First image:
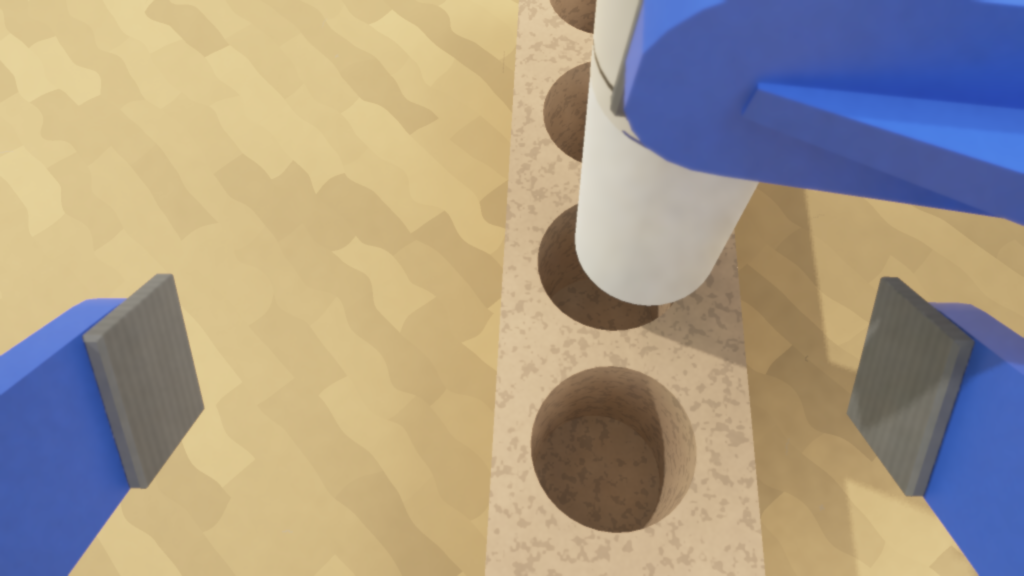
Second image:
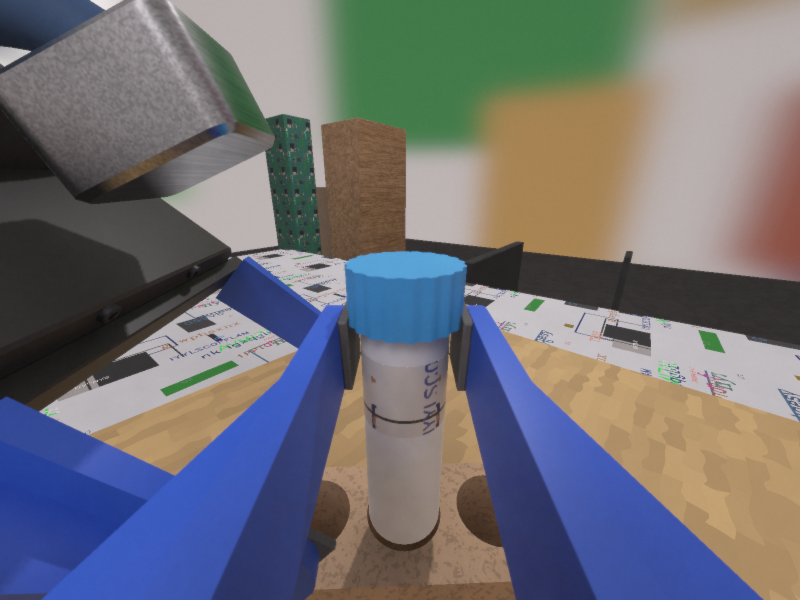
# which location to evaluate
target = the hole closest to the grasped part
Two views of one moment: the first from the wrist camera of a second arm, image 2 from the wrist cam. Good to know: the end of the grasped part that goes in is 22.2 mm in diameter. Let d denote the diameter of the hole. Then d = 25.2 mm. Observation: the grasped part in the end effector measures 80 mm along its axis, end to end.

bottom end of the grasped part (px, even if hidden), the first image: [644, 243]
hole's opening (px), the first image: [611, 261]
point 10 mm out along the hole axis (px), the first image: [617, 233]
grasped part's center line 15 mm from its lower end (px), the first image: [659, 194]
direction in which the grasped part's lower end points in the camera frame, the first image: [0.04, 0.40, 0.92]
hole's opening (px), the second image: [403, 510]
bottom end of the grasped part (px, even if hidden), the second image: [403, 508]
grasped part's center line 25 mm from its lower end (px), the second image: [404, 448]
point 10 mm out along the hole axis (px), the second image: [403, 489]
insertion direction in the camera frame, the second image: [0.00, 0.94, 0.34]
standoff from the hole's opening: 7 mm
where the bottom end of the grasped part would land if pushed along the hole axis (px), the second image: [403, 524]
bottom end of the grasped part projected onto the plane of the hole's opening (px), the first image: [638, 263]
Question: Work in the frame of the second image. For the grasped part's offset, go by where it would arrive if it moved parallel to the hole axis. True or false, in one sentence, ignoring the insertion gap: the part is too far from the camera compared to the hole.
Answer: False, it is not too far from the camera.
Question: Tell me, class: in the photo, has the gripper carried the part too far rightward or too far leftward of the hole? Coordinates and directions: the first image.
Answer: It has carried it too far rightward.
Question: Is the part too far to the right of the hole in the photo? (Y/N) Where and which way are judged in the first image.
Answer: Y
